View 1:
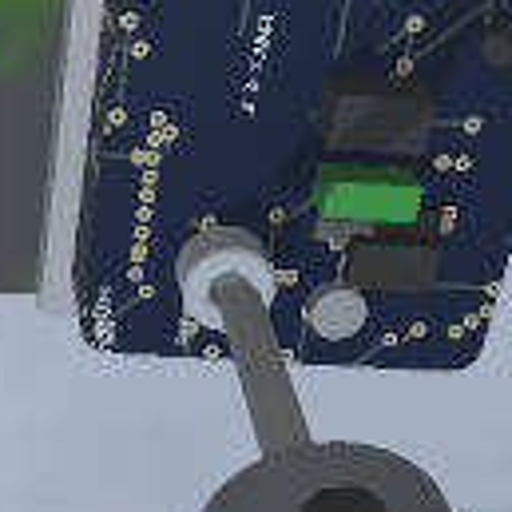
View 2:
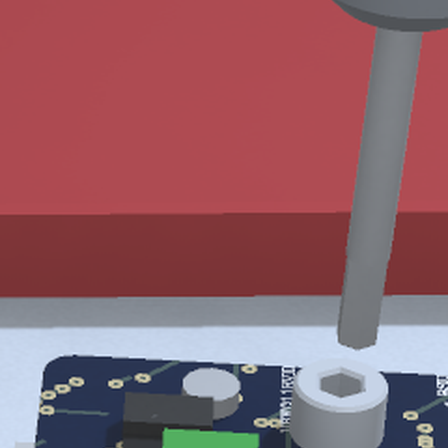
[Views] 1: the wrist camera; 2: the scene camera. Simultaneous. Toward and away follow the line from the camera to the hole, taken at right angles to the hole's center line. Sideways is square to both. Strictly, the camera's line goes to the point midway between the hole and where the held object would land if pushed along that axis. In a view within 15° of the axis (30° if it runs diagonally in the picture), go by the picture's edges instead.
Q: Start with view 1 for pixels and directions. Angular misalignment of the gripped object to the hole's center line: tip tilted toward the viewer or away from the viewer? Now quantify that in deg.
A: 1° away

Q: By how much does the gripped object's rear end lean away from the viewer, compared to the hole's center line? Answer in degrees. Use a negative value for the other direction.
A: -1

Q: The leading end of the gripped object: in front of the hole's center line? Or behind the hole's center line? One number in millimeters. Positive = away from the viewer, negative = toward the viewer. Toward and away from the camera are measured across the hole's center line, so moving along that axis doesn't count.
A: -2.9

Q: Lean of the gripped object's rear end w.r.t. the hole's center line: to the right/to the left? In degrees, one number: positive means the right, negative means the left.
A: -1

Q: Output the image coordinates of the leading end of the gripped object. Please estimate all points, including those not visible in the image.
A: (238, 298)

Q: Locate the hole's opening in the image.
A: (230, 292)

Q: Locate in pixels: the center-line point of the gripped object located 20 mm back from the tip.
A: (272, 404)

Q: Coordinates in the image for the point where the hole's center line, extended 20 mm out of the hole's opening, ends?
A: (267, 393)

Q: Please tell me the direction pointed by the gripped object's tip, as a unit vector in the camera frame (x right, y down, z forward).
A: [0.03, -0.52, 0.86]

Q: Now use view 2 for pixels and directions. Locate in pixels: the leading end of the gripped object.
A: (356, 339)

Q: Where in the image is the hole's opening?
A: (341, 382)

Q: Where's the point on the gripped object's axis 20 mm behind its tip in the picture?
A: (380, 165)

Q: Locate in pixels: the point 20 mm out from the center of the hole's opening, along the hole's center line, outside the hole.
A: (357, 211)

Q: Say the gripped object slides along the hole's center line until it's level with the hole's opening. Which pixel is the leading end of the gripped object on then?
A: (350, 399)

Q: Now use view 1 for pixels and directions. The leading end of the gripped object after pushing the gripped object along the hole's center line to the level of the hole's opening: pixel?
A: (226, 266)
